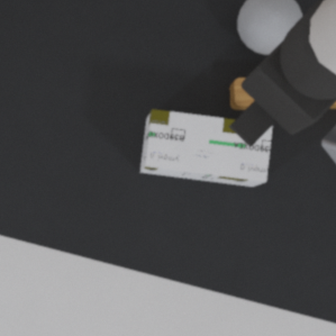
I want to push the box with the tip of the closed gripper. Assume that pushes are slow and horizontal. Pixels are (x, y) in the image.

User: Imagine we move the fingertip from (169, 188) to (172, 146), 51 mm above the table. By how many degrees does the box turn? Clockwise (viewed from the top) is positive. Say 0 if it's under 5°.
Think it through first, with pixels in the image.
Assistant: In the image, it goes mostly up.
The center of mass is at (204, 149). Projected to the push's height, it's at (207, 146).
The push's line passes left of the center of mass.
Pushing up, left of the center of mass, turns it clockwise.
Answer: 22
